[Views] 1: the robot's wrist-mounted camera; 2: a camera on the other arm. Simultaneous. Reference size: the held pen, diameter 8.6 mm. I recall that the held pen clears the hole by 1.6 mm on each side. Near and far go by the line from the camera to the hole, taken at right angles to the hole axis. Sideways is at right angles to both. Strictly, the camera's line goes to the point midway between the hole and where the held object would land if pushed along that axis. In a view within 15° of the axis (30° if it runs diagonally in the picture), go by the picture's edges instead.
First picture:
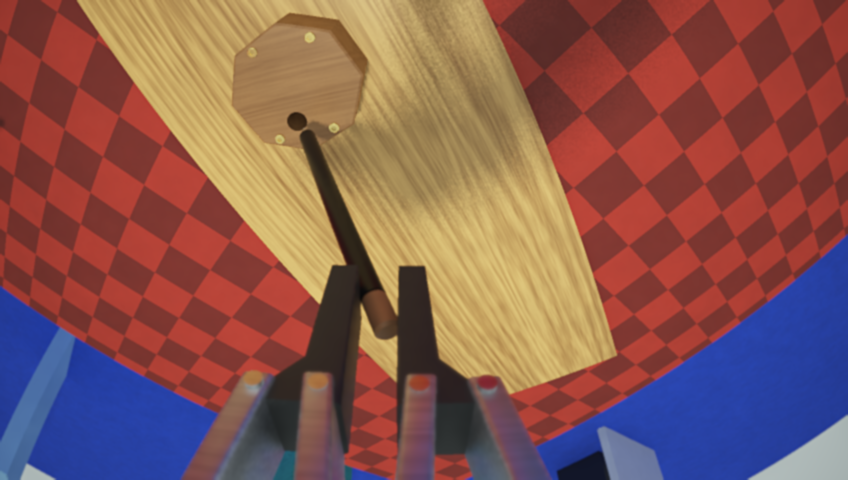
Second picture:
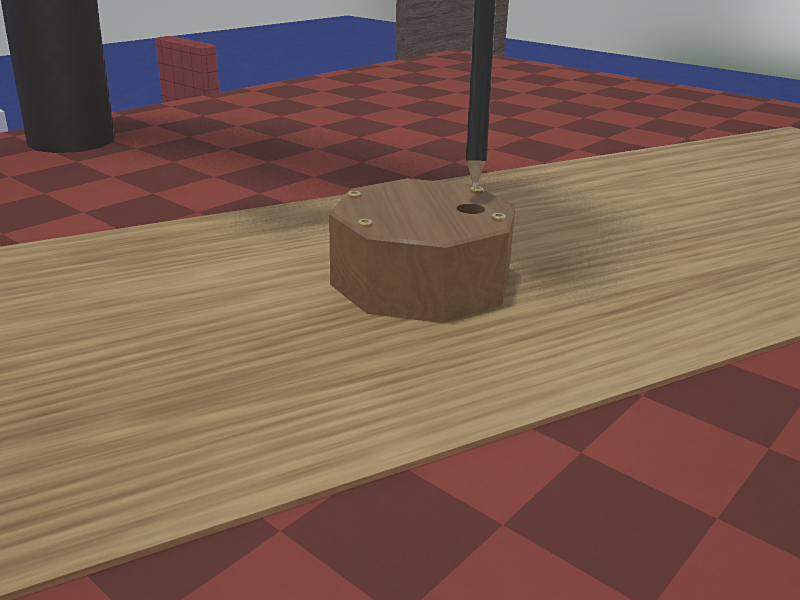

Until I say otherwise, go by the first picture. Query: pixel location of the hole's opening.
(297, 121)
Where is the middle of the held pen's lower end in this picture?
(304, 128)
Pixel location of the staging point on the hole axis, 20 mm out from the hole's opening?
(289, 136)
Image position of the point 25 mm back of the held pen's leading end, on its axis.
(311, 147)
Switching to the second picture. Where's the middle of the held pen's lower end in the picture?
(474, 189)
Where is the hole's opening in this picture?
(470, 208)
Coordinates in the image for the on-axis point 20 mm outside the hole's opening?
(474, 160)
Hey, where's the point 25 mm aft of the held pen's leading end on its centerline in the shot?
(478, 127)
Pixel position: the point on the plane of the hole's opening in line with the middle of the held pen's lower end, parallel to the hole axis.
(473, 204)
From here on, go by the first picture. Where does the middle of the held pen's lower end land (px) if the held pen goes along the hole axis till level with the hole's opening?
(306, 123)
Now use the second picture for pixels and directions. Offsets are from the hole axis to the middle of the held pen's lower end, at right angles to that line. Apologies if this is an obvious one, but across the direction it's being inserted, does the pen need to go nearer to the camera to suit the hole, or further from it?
nearer
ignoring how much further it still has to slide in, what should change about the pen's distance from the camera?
make it closer
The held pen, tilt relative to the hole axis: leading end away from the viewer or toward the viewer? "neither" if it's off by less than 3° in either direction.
toward
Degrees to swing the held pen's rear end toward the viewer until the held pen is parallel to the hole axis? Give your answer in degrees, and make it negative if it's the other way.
20
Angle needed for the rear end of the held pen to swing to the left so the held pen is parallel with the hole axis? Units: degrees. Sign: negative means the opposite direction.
-1
